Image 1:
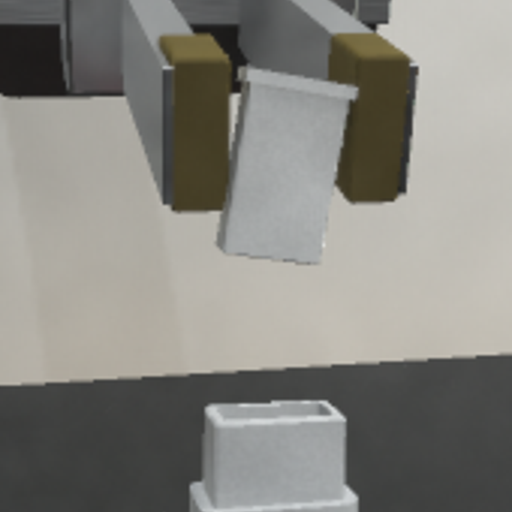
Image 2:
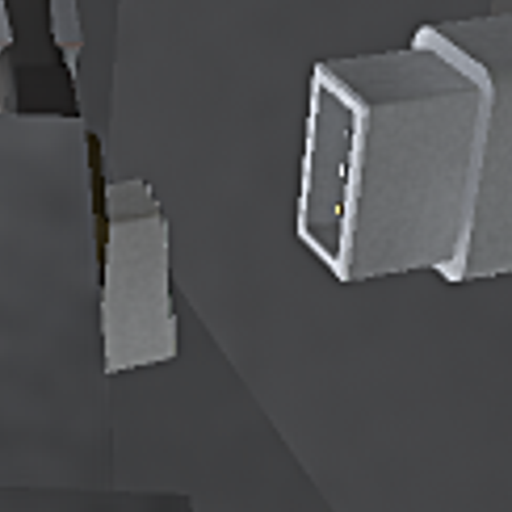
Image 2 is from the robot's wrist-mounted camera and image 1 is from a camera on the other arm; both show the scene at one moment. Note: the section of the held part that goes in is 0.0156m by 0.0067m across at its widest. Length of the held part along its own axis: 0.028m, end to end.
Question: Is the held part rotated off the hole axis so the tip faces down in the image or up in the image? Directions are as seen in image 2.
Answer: Up
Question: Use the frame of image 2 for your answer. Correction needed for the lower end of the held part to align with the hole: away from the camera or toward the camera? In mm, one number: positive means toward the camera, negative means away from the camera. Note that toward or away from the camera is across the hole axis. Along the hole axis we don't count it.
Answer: -8.0
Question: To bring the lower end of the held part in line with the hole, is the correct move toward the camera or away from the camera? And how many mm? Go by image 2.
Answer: Away, 8.0 mm
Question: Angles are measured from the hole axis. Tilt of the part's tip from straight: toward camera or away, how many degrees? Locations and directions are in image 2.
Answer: Toward, 8.7°
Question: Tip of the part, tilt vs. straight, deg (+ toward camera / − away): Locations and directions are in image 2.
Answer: 8.7°
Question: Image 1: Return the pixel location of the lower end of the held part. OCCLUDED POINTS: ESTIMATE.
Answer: [267, 255]
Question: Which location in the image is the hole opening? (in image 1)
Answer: [274, 411]
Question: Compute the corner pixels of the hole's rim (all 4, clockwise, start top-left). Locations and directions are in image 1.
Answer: [215, 407], [320, 402], [334, 414], [224, 420]
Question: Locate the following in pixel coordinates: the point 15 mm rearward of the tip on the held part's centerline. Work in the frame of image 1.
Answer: [283, 160]
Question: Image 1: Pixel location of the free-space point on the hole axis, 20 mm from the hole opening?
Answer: [276, 275]
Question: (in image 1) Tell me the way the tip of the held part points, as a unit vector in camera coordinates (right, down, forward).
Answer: [-0.17, 0.98, 0.12]
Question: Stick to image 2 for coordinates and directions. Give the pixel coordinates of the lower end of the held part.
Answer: [160, 268]
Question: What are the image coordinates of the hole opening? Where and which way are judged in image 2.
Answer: [328, 173]
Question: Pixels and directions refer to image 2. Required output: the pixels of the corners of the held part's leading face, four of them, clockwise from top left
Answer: [141, 175], [164, 212], [177, 358], [155, 319]
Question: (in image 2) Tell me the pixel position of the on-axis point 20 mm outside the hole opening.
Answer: [137, 205]
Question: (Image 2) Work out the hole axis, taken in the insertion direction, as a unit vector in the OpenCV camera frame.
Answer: [0.95, -0.17, 0.27]
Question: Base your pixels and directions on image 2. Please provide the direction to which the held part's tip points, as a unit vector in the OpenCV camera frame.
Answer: [0.97, -0.23, 0.12]
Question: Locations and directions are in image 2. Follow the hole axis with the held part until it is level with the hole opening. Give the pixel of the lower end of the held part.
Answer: [378, 229]
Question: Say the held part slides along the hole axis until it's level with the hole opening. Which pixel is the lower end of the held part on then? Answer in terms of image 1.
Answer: [264, 394]
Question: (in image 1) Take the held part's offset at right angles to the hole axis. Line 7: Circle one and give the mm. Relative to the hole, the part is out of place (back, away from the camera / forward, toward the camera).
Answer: Back, away from the camera, 9.9 mm
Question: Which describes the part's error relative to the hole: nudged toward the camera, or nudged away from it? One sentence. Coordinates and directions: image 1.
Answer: It's nudged away from the camera.
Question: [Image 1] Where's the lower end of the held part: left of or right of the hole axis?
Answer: Left
